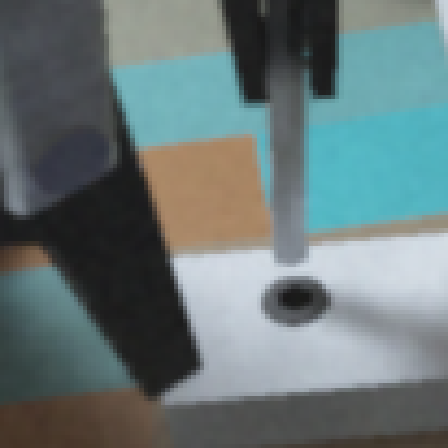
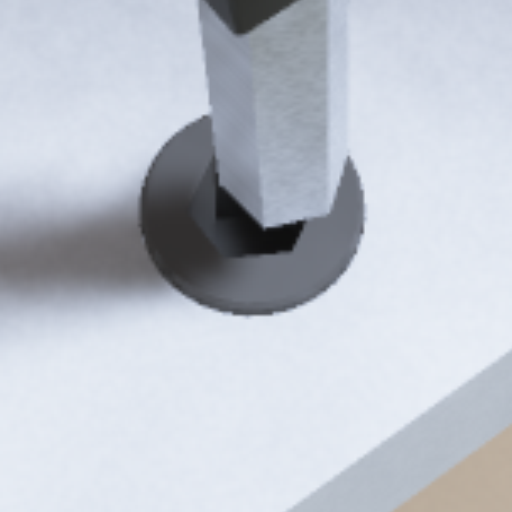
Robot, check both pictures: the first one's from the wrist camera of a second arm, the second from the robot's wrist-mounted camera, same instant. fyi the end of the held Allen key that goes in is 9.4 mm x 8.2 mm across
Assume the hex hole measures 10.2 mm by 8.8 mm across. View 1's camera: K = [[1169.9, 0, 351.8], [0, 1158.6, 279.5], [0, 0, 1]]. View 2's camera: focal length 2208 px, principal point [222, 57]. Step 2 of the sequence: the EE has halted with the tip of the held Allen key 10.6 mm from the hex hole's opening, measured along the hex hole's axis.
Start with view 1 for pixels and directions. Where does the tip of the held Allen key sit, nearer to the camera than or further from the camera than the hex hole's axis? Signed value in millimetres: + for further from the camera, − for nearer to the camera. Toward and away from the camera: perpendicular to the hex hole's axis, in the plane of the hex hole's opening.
3.6
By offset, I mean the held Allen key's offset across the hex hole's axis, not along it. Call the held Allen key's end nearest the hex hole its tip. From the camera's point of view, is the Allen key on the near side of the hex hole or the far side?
The far side.
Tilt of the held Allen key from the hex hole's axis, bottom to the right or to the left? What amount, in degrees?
4° left
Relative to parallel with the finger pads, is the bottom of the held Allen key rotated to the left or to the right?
left
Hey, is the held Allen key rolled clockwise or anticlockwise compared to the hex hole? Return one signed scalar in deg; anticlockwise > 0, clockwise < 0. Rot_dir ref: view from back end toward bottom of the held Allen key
7
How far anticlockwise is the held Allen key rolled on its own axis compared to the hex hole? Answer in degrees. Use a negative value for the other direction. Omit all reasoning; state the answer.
7
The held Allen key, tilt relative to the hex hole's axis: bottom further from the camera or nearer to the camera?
nearer
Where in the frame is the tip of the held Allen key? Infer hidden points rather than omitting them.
[289, 257]
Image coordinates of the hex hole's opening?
[295, 297]
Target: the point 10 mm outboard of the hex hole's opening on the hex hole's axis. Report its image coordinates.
[291, 269]
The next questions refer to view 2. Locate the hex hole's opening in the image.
[252, 202]
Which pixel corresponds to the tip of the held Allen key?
[283, 172]
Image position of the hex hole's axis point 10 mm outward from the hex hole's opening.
[251, 141]
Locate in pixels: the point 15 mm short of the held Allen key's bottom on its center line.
[278, 82]
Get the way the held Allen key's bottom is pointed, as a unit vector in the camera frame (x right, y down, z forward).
[0.05, 0.44, 0.90]
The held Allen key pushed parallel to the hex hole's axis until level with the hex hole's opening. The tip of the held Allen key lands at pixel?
[283, 235]
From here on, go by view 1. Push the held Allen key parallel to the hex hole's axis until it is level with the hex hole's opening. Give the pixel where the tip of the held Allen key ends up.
[293, 287]
